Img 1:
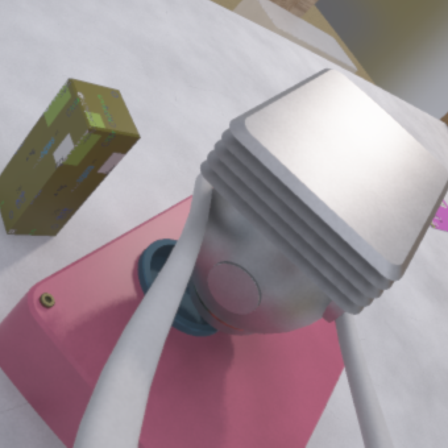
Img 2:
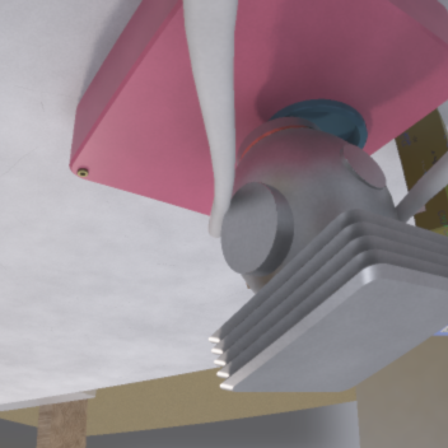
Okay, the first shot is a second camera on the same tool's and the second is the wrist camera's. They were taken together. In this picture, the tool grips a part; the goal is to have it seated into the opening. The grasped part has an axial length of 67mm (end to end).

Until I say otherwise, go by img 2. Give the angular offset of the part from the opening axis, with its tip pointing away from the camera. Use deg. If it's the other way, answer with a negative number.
4
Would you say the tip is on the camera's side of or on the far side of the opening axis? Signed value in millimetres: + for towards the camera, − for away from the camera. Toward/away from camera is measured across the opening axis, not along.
4.0
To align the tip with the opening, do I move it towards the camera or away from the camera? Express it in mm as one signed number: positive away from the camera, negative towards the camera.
4.0
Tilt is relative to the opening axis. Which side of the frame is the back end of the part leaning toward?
Right
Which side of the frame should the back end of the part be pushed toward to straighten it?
Left
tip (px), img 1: (228, 296)
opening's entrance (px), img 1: (189, 283)
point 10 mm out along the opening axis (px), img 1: (209, 266)
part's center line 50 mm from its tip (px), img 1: (322, 196)
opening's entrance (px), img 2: (315, 142)
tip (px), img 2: (279, 149)
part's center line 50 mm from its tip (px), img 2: (336, 288)
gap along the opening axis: 4.3 mm
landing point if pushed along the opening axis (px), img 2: (278, 138)
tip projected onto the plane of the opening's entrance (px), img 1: (220, 303)
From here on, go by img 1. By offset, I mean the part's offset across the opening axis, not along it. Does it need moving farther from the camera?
No.
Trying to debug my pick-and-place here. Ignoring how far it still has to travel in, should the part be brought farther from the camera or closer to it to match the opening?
Closer
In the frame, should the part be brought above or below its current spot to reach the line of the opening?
Above
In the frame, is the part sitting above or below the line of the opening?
Below
